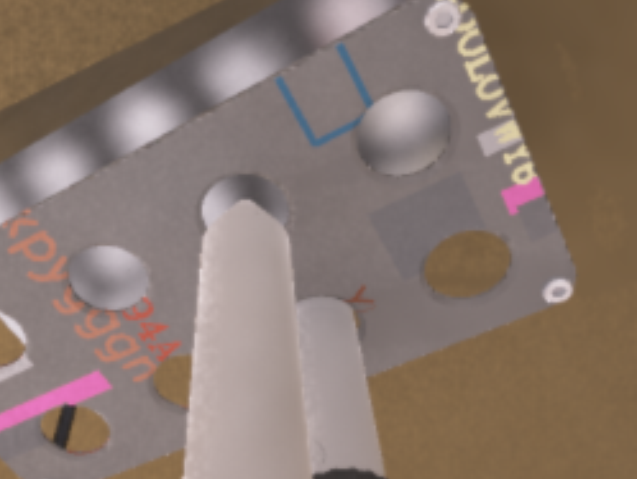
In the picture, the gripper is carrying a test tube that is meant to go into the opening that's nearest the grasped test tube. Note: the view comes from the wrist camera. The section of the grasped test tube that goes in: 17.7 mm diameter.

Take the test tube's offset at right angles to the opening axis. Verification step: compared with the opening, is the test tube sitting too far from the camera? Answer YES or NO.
NO

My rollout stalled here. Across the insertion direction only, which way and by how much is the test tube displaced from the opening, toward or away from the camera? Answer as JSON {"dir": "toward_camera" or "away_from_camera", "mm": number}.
{"dir": "toward_camera", "mm": 4}

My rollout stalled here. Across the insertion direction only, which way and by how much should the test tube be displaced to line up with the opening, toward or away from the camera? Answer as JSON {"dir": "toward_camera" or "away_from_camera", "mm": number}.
{"dir": "away_from_camera", "mm": 4}
